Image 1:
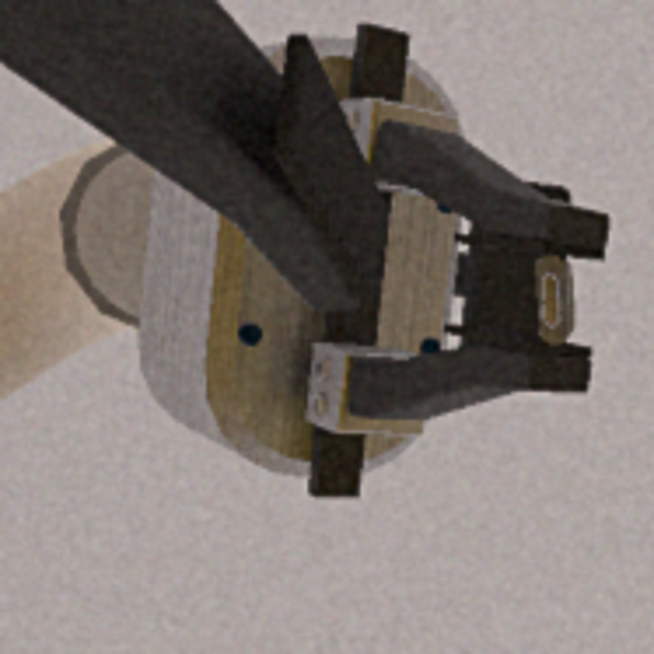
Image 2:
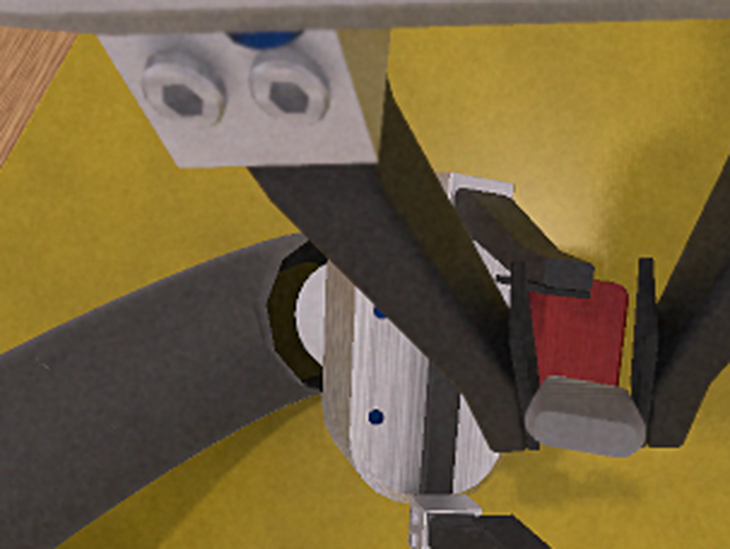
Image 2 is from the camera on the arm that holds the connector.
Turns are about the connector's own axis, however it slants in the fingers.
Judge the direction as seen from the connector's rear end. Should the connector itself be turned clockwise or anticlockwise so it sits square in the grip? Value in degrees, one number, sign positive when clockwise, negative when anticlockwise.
-11
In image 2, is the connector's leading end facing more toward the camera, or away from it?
away
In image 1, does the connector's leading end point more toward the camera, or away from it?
toward
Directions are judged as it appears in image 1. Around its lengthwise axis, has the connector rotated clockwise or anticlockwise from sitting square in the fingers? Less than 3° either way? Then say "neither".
anticlockwise
